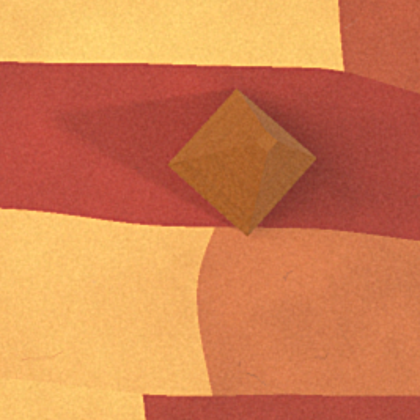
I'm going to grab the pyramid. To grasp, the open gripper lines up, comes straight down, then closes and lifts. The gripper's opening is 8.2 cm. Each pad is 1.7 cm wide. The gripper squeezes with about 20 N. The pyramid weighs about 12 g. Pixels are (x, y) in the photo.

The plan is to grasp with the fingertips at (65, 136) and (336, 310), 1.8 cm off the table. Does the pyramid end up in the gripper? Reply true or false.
false
